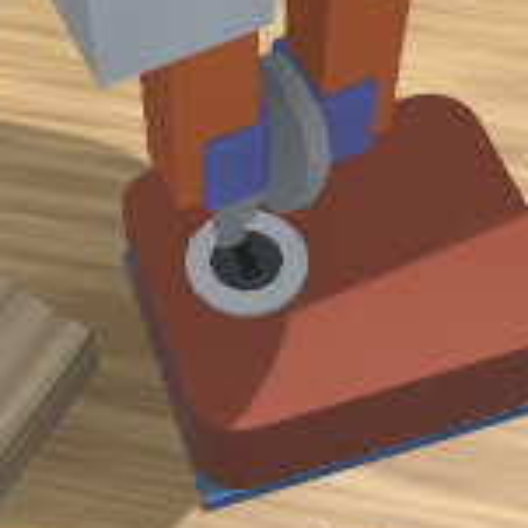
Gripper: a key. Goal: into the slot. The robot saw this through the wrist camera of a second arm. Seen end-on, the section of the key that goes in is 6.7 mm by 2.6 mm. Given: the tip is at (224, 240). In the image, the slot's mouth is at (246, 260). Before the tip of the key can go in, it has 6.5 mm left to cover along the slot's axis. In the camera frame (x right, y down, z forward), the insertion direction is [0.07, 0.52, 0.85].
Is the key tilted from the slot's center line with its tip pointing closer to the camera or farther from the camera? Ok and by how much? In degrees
farther, 5 degrees
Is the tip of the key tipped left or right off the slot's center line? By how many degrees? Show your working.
Tip at (224, 240)
30 mm back along its center line: (269, 148)
If it were straight, that would be at (221, 131)
The difference has a component of 47.6 px right
At about 6.67 px/mm, that's 47.6 / 6.67 = 7.1 mm
Its rear end leans asin(7.1 / 30) = 14° that way, so its tip points left
Answer: left, 14 degrees
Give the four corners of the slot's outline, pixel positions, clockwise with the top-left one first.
(230, 245), (248, 240), (262, 274), (244, 280)
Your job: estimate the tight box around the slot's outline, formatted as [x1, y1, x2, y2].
[230, 240, 262, 280]
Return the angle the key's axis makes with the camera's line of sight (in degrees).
31 degrees
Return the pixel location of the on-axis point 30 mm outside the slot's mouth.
(247, 157)
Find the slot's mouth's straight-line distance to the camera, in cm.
22.0 cm
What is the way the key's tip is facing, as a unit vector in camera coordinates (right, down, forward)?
[-0.17, 0.44, 0.88]
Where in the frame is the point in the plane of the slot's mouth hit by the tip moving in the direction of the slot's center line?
(224, 260)
